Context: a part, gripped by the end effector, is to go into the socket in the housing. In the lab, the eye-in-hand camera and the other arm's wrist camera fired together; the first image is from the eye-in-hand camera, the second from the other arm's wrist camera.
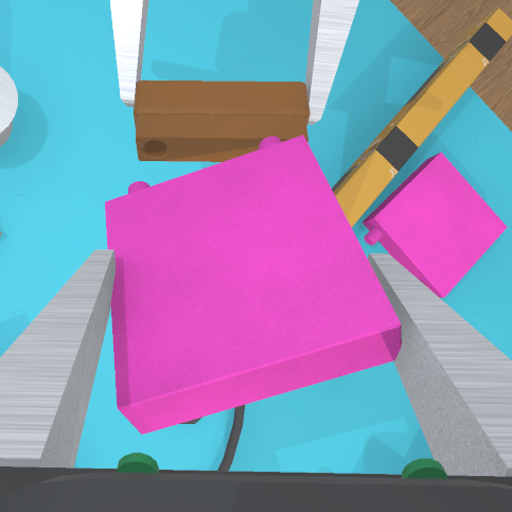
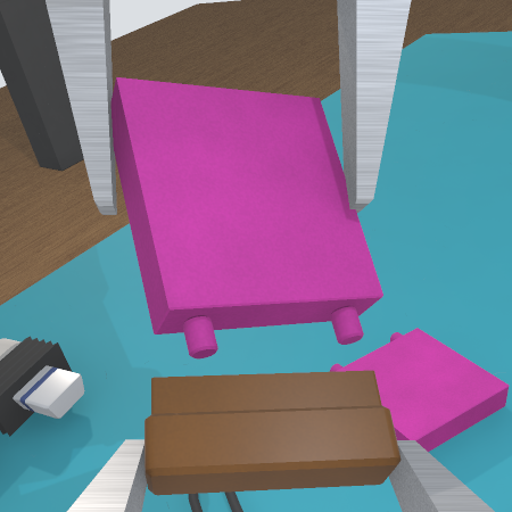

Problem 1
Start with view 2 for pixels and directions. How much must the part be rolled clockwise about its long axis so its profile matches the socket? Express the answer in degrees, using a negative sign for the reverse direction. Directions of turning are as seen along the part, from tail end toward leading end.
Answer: 15.6

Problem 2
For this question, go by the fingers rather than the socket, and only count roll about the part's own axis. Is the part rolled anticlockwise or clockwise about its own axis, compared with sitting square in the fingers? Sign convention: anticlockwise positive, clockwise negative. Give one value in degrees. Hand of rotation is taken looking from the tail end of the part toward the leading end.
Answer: 16.8

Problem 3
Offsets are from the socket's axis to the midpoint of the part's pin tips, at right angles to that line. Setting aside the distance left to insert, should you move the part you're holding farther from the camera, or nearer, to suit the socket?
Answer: Farther

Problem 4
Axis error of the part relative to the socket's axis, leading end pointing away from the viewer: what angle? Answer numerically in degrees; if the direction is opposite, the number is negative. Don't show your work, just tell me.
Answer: 14.6

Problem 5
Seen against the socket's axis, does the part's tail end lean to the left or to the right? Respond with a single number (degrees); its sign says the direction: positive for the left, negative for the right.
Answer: 7.6

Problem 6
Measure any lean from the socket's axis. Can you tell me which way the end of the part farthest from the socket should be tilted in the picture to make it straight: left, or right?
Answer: Right

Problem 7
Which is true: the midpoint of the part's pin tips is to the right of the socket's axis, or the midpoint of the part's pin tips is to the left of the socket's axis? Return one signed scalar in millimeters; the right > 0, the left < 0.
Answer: 5.9

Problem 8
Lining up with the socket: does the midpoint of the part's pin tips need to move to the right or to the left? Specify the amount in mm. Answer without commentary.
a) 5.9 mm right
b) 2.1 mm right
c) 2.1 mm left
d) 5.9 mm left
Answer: d
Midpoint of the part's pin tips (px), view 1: (203, 166)
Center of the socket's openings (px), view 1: (221, 150)
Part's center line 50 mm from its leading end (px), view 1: (240, 302)
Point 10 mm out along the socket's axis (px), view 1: (221, 176)
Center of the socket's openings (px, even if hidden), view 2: (262, 386)
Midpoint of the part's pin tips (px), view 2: (282, 346)
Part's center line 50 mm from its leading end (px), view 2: (234, 171)
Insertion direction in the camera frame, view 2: [0.07, 0.88, -0.47]
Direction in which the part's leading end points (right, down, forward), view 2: [0.23, 0.94, -0.24]
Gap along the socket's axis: 9.0 mm
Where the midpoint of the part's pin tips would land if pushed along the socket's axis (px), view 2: (286, 378)
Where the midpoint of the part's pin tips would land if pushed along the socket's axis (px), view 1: (203, 143)

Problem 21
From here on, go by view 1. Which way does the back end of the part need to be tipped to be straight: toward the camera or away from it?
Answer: The back end needs to be tipped away from the camera.

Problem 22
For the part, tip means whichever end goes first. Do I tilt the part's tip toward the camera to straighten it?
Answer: Yes.
